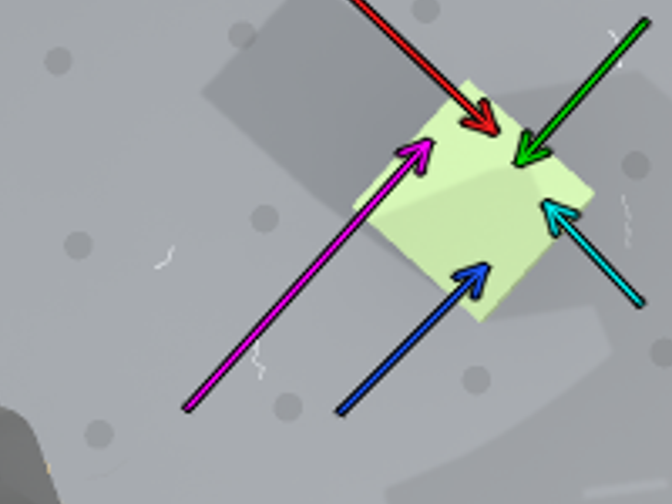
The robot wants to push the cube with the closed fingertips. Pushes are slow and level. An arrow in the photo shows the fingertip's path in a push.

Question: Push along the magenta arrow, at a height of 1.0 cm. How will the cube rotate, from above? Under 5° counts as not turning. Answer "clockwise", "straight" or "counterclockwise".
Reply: clockwise
